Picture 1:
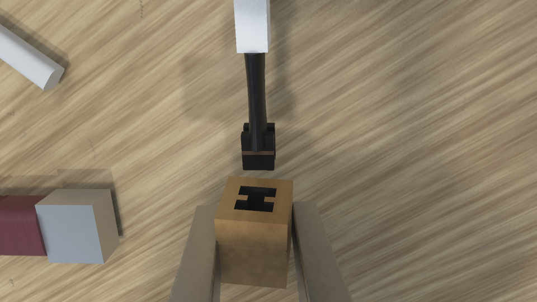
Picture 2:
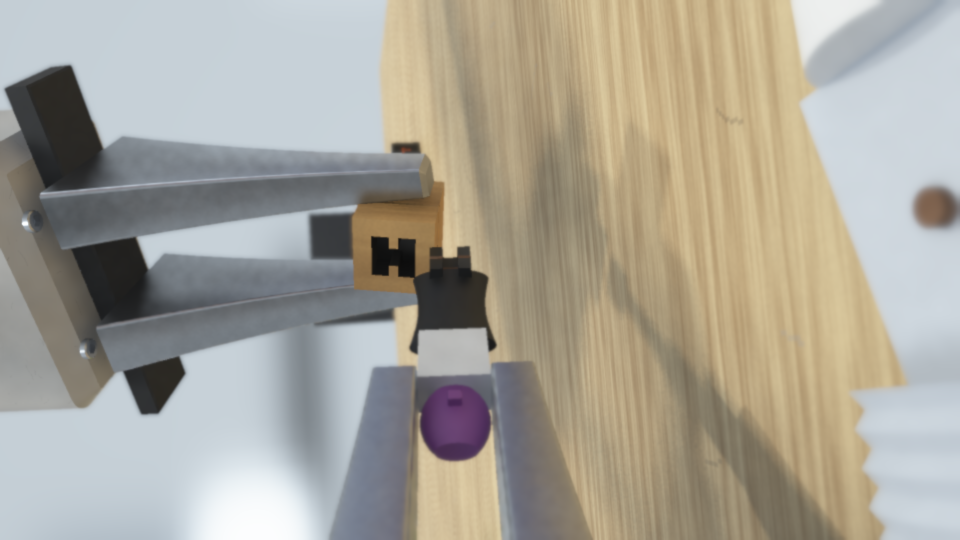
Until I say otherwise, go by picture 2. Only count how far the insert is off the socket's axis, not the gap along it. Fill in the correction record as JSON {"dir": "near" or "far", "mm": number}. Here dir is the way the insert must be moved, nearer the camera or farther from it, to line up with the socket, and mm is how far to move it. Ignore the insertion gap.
{"dir": "far", "mm": 3}
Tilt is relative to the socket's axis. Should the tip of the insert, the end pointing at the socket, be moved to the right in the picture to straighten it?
Yes
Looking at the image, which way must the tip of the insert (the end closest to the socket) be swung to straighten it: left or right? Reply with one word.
right
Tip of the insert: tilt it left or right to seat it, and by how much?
Right by 5°
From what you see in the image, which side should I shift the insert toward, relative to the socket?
The left
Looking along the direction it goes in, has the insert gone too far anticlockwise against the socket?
Yes
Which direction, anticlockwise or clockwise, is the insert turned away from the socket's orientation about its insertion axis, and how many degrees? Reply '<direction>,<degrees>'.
anticlockwise,4
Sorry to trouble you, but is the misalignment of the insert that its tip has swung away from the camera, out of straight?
Yes
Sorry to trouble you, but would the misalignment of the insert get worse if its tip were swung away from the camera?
Yes
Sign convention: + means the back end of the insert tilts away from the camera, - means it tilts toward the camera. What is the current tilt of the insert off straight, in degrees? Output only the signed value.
-3
